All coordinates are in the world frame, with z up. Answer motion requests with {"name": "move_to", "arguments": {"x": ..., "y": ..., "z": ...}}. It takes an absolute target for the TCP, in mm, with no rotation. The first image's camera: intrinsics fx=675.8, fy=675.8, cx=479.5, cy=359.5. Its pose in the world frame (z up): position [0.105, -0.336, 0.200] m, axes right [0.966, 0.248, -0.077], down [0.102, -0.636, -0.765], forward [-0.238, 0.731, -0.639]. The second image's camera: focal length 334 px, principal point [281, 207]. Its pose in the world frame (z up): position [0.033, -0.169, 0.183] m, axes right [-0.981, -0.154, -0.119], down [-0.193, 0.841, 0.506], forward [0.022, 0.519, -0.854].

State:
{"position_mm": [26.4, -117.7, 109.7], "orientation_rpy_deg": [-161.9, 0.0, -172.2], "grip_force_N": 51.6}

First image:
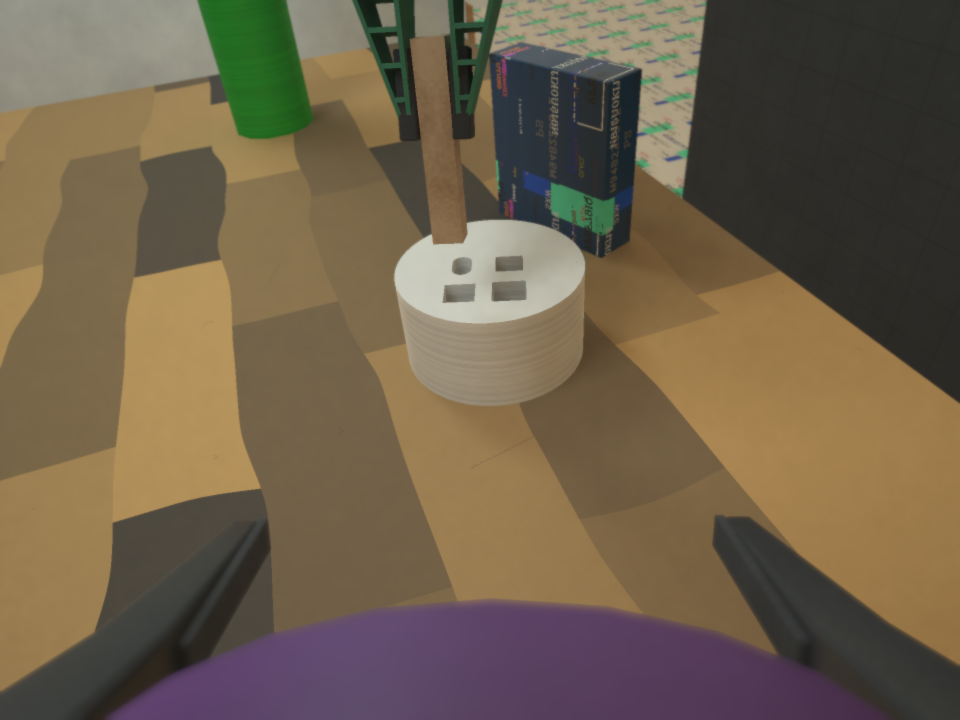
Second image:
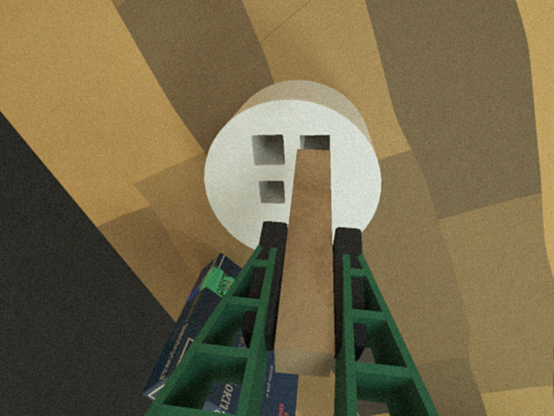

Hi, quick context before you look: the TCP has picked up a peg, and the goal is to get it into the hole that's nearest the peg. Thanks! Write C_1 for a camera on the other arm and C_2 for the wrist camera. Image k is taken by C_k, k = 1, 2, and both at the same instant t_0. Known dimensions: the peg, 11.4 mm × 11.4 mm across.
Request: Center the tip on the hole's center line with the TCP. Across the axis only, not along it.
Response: {"name": "move_to", "arguments": {"x": 25.4, "y": -112.3, "z": 109.7}}
